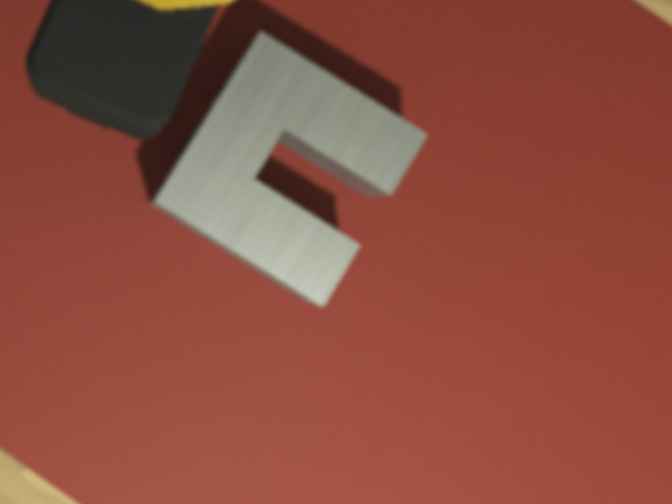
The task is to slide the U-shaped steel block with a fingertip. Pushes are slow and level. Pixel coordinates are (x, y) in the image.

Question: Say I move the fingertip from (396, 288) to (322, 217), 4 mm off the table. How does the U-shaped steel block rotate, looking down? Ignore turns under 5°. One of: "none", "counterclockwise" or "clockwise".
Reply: none
